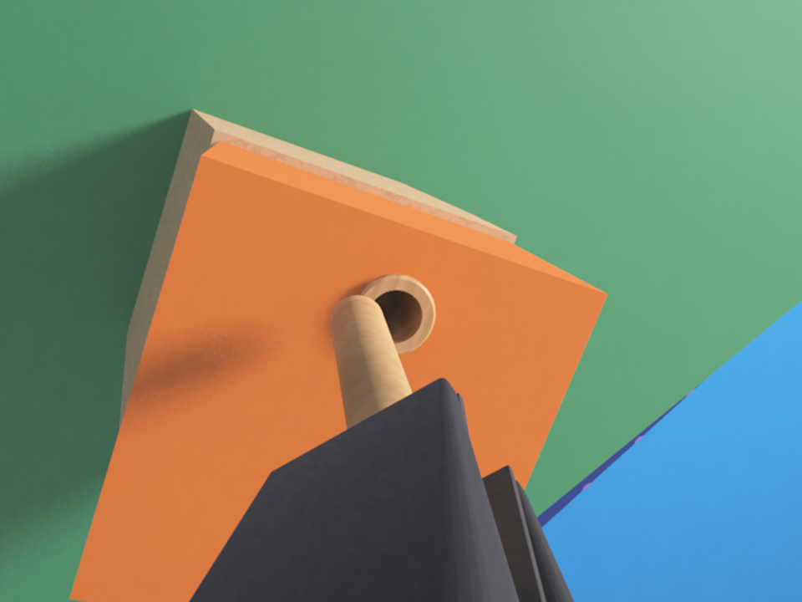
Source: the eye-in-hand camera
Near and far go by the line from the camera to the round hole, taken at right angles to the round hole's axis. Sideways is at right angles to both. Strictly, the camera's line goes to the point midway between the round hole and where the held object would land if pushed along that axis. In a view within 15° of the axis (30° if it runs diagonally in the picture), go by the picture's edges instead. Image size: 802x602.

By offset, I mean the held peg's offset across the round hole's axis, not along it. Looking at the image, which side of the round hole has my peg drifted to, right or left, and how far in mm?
Left, 5.0 mm
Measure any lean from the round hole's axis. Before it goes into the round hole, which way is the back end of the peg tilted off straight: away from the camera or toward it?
The back end is tilted 3° away from the camera.
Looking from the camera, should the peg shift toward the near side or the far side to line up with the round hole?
Far side
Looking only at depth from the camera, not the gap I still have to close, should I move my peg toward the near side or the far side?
Toward the far side.
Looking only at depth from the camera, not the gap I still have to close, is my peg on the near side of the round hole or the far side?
It's on the near side.
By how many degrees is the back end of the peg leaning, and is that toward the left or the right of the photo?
4°, toward the left.
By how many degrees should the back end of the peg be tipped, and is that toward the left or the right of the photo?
4°, toward the right.
